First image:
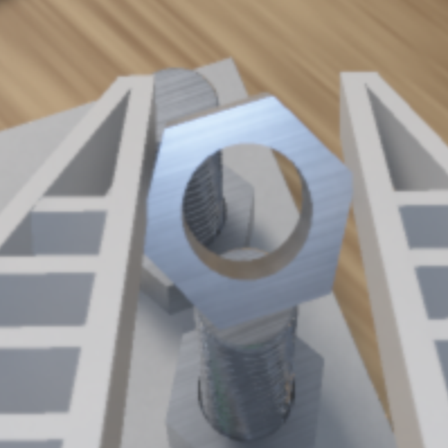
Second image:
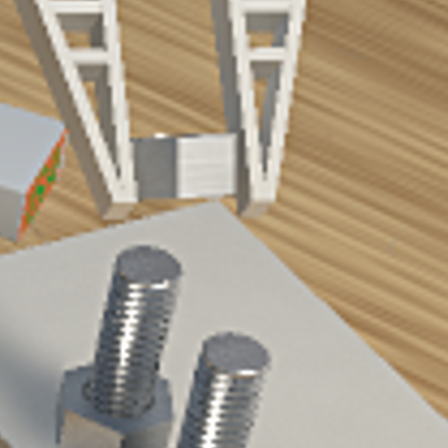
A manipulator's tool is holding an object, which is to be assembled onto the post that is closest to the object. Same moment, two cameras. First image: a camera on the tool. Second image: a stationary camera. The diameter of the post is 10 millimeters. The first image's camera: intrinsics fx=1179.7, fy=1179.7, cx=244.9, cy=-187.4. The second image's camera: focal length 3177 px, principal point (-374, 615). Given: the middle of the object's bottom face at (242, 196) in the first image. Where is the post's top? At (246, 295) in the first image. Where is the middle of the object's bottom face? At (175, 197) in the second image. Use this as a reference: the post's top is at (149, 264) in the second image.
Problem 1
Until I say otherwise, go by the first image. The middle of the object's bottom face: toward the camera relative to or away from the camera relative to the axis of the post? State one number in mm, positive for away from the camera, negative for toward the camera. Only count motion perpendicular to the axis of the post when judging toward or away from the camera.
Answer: +3

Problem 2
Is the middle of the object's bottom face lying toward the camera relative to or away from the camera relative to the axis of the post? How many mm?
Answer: 3 mm away

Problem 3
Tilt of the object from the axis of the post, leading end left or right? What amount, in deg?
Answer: 3 degrees left

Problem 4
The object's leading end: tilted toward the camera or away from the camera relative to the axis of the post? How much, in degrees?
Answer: 34 degrees away

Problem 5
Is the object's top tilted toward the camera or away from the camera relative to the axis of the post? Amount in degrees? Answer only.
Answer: 34 degrees toward
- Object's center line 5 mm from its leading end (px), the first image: (244, 204)
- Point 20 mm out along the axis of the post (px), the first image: (245, 194)
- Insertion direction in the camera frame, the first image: [0.00, 0.71, 0.71]
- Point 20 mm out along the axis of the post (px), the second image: (176, 150)
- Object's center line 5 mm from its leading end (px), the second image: (174, 161)
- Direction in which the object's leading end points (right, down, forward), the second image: [0.05, 0.98, 0.17]
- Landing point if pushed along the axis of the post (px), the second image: (156, 276)
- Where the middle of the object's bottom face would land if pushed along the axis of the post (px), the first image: (242, 266)
